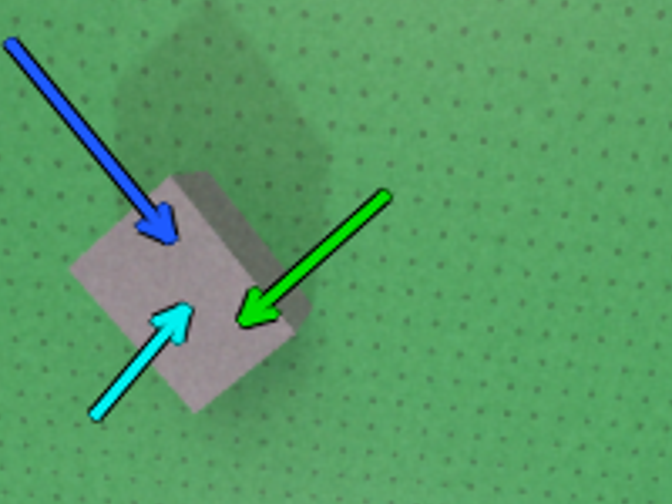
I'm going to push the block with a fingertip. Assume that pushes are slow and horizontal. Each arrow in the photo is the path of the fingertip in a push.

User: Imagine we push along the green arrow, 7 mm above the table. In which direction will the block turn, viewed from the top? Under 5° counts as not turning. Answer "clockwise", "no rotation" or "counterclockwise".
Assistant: clockwise
